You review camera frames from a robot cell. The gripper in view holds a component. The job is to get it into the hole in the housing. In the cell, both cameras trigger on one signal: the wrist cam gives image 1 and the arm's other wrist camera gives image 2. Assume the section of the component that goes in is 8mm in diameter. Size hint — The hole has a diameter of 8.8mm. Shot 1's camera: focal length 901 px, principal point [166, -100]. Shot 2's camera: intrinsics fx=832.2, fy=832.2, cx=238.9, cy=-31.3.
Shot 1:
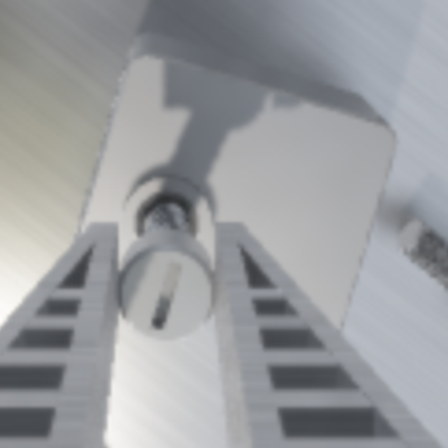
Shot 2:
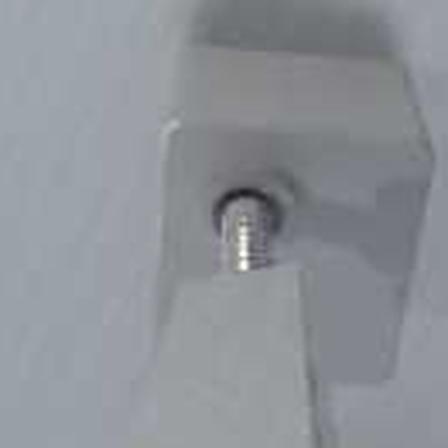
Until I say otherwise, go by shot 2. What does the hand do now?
It's lined up and straight, so slide it straight in.
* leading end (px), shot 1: [166, 223]
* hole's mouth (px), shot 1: [166, 223]
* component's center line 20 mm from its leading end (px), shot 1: [166, 267]
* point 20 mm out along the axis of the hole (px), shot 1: [166, 267]
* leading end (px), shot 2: [247, 217]
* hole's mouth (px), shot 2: [247, 216]
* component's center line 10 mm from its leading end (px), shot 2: [246, 260]
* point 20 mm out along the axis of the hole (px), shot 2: [245, 309]
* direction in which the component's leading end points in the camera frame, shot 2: [0.02, -0.37, 0.93]
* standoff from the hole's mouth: 0.2 mm
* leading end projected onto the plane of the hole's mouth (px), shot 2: [247, 216]
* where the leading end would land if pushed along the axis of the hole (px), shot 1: [166, 223]
